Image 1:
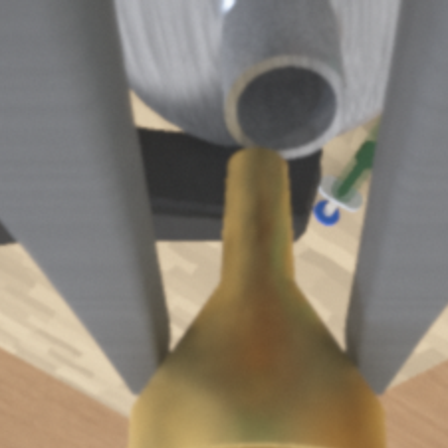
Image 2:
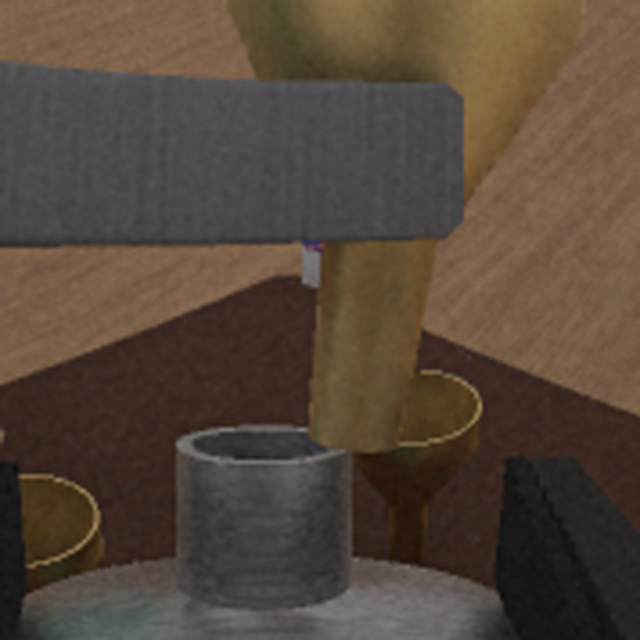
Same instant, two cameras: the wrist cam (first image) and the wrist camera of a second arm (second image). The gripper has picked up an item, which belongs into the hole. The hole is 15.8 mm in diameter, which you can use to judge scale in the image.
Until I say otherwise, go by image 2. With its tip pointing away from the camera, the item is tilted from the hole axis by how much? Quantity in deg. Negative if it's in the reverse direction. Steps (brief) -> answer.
If it were straight, the item would be seen about 77° from end-on
It's seen about 74° from end-on
Its back end leans 77 - 74 = 3° closer to the camera, so its tip points farther from the camera
Final answer: 3
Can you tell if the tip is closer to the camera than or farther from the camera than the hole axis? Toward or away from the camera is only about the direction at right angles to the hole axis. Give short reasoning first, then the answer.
Image 2: tip at [353, 438], hole at [264, 444]
Image 1: tip at [257, 167], hole at [286, 110]
Let g be the gap along the axis, d the offset away from image 2's camera, and s the offset to the right in image 2
s ≈ 9.5 mm
In image 2 it looks 0.4 mm out along the axis: 0.97 g + 0.23 d - 0.01 s = 0.4
In image 1 it looks -5.6 mm across the axis (right is positive): 1.0 d - 0.07 s = -5.6
Solving: g = 1.7 mm, d = -4.9 mm
Final answer: closer
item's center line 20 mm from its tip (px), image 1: [257, 274]
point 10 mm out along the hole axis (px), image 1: [291, 159]
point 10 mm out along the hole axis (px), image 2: [264, 357]
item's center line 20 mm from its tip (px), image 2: [377, 257]
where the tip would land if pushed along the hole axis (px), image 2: [353, 453]
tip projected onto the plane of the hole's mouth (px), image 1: [257, 159]
